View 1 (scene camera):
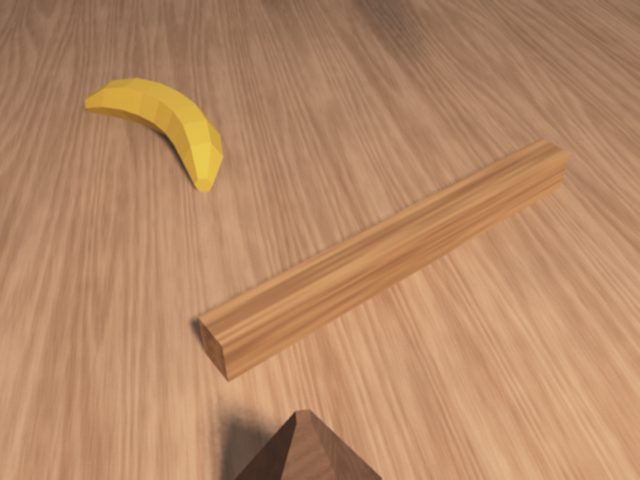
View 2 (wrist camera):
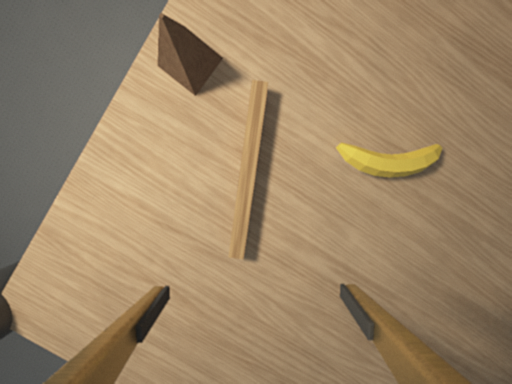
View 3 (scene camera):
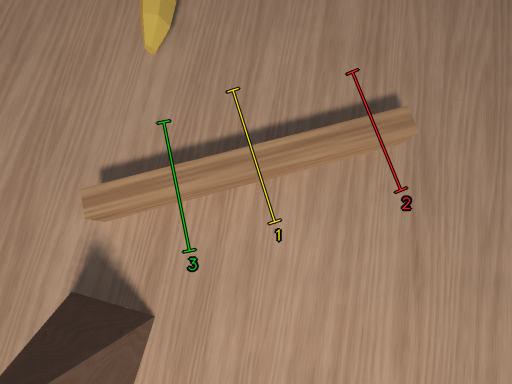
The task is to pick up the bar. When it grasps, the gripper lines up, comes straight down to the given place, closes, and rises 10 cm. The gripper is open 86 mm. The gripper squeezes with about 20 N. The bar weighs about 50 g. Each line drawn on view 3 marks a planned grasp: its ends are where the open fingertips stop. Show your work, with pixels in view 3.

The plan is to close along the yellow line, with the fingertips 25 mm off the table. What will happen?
Open fingertips: (232, 90) and (274, 221)
Way in: clear.
Between the pads: nothing. They close 3 mm short of it.
Answer: The fingers miss it, and close on air.
